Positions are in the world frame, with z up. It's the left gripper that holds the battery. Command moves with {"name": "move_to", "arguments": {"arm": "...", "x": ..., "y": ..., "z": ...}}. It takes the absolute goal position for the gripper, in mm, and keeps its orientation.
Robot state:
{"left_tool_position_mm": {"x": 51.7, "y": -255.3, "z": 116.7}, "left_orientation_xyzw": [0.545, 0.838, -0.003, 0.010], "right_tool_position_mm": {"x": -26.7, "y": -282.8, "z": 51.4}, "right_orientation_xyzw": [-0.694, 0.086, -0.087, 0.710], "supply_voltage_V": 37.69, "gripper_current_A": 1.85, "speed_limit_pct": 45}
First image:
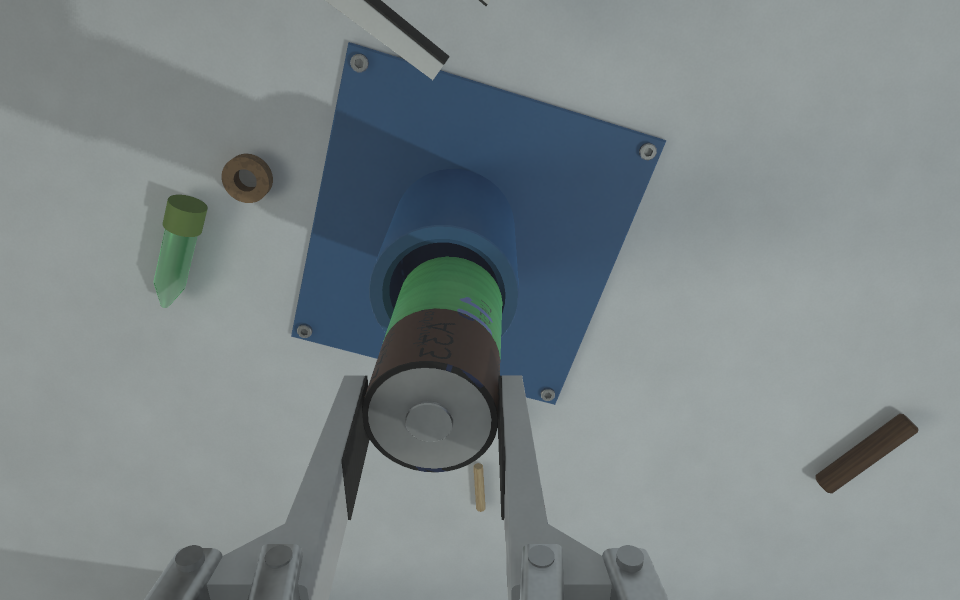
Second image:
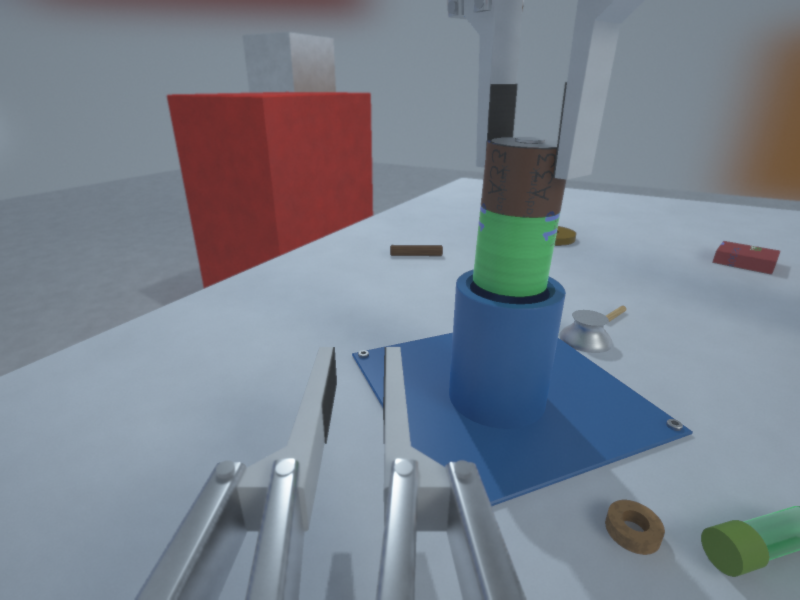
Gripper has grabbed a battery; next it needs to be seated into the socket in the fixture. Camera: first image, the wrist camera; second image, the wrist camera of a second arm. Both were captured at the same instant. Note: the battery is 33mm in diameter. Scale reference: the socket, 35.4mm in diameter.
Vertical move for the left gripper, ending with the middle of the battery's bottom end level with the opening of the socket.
{"name": "move_to", "arguments": {"arm": "left", "x": 51.7, "y": -255.3, "z": 116.2}}
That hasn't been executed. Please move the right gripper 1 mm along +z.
{"name": "move_to", "arguments": {"arm": "right", "x": -26.7, "y": -282.8, "z": 52.4}}
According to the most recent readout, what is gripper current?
1.85 A
